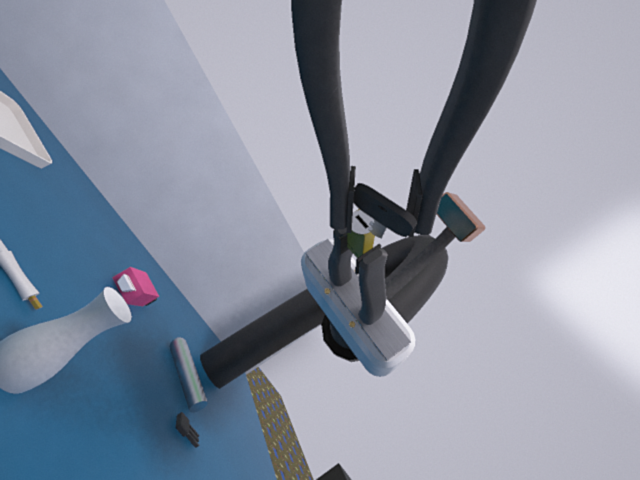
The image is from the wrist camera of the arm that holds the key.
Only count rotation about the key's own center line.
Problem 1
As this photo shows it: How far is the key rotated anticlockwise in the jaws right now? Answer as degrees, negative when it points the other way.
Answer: -31
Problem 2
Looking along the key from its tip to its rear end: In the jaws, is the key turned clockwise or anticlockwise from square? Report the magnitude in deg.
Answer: Anticlockwise, 31°
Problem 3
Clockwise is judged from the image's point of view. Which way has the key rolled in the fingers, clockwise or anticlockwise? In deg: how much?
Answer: Clockwise, 31°
